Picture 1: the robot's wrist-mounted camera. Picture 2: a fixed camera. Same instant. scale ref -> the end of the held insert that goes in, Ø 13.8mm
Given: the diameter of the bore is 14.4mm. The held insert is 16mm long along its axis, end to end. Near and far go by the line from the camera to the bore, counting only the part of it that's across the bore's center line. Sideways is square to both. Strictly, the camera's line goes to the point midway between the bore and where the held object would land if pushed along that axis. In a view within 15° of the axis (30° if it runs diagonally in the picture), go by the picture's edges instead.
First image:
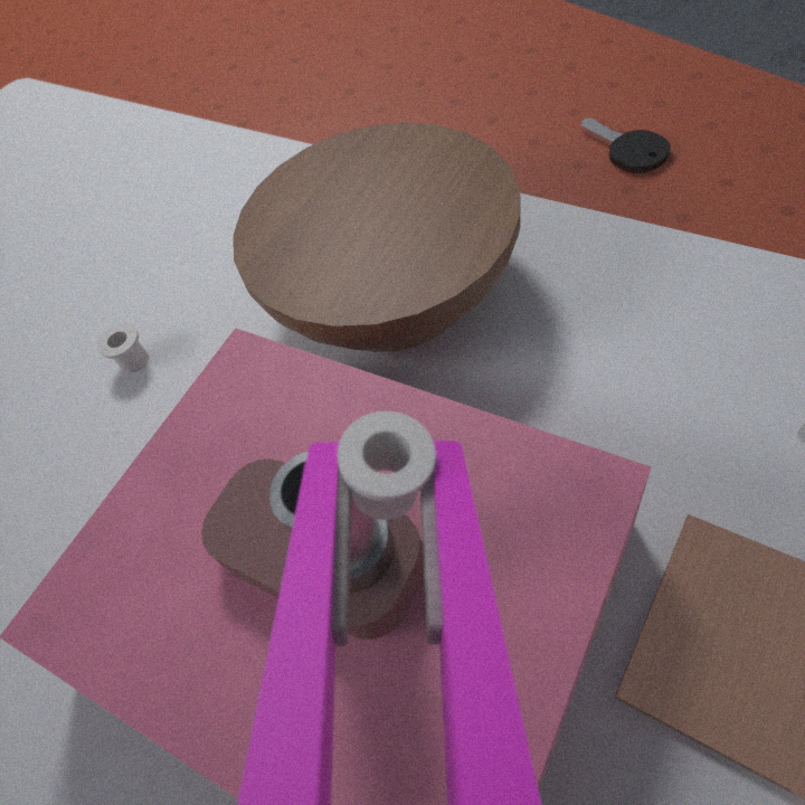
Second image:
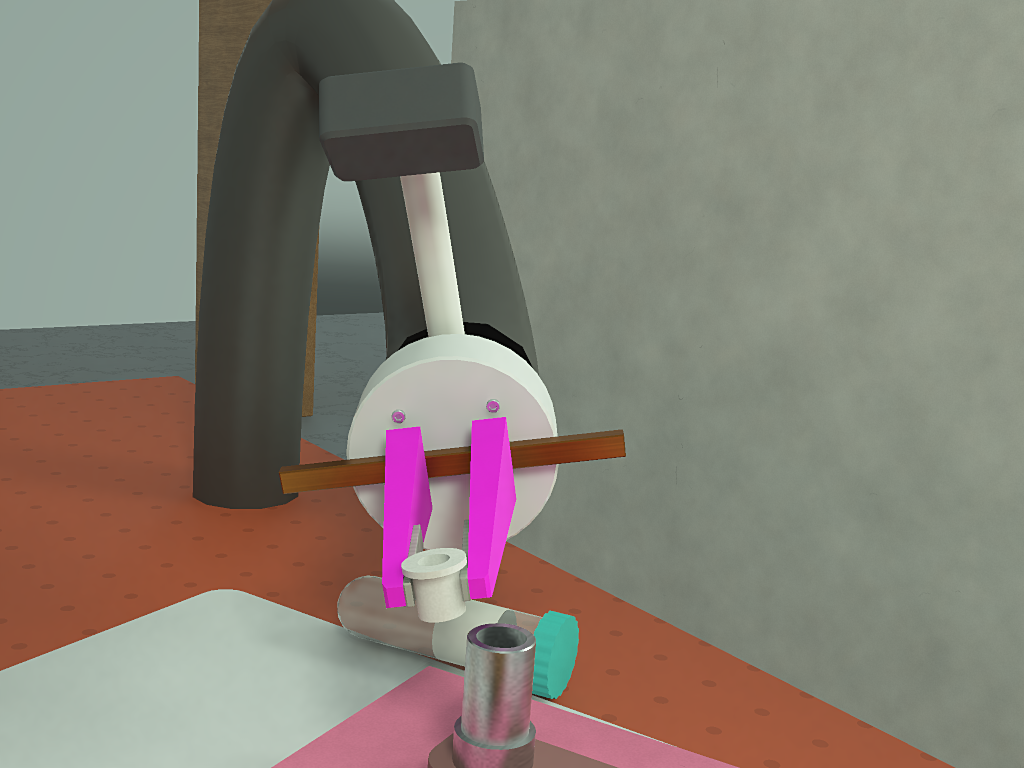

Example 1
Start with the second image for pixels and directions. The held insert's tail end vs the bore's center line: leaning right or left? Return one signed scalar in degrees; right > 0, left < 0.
-12.3
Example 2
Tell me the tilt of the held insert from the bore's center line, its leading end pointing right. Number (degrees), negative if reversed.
12.3
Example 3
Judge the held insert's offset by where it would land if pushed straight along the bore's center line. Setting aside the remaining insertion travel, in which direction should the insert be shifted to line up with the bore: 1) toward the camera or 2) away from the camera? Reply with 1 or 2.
1
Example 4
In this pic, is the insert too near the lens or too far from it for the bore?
Too far
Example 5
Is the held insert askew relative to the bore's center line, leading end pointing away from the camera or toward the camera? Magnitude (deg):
Toward, 0.4 degrees
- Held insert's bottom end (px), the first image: (384, 489)
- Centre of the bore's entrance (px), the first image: (311, 487)
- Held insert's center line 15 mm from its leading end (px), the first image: (386, 454)
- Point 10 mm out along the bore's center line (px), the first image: (298, 466)
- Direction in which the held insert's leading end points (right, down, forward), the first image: [-0.04, 0.55, 0.83]
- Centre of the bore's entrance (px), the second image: (501, 637)
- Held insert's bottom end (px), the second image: (442, 612)
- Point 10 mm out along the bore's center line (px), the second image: (504, 604)
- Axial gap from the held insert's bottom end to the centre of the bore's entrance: 4.3 mm
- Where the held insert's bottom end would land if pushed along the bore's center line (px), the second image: (441, 626)
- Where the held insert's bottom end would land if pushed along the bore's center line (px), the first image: (388, 498)
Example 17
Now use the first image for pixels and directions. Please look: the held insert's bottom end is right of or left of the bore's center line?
Right
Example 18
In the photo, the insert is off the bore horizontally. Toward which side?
The right side
